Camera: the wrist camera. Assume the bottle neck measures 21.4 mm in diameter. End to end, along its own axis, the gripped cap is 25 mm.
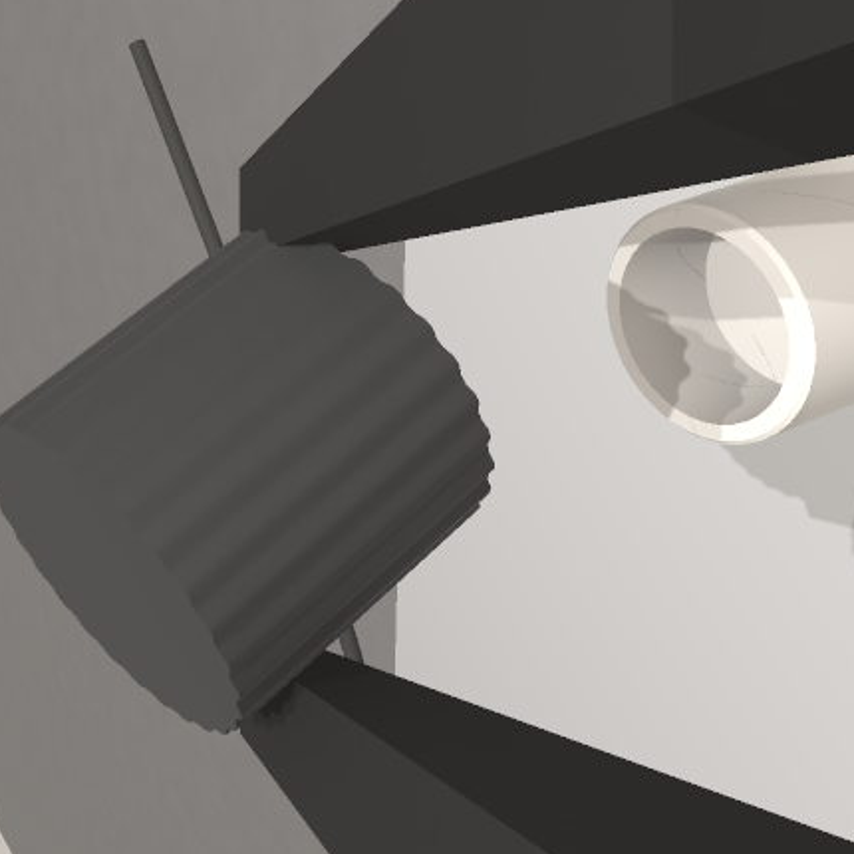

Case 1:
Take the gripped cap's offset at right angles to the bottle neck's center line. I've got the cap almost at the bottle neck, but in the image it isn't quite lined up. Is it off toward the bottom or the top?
top
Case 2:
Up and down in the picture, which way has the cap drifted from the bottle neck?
Up
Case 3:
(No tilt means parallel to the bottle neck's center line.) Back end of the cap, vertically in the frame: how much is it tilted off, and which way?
18.3°, down
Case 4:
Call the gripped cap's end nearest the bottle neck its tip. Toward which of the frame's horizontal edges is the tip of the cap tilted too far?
Toward the top edge
